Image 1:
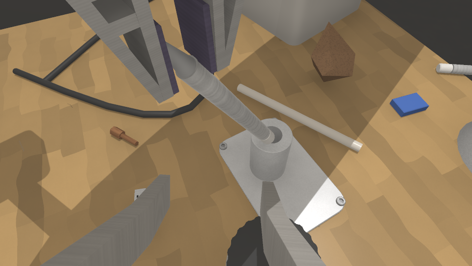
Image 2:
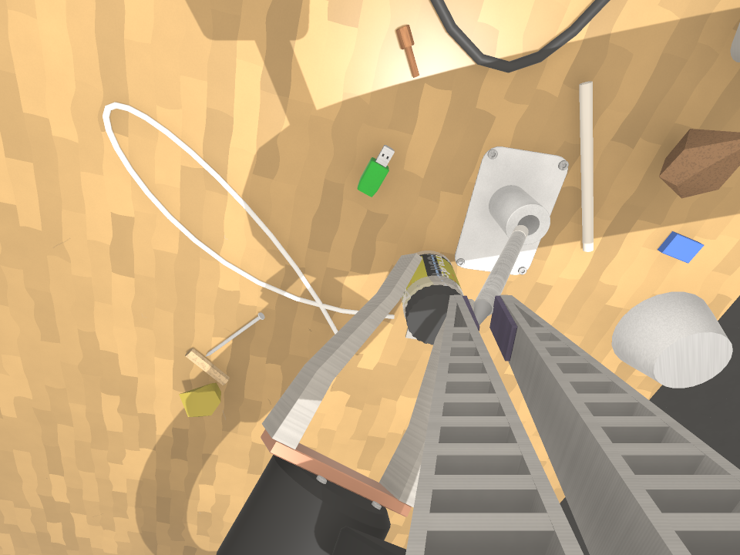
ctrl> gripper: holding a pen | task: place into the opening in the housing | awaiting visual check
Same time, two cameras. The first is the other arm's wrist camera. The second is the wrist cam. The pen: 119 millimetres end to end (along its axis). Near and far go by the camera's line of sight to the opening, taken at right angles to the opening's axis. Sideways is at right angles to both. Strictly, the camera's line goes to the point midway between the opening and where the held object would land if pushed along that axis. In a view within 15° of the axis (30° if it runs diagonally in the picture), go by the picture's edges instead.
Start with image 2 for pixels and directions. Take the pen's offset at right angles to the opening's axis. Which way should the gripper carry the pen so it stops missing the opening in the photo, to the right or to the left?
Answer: It should carry it to the right.
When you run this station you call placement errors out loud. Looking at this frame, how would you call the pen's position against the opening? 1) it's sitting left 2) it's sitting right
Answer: 1
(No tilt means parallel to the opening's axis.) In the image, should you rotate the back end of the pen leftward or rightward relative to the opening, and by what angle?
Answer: Rightward, 19°
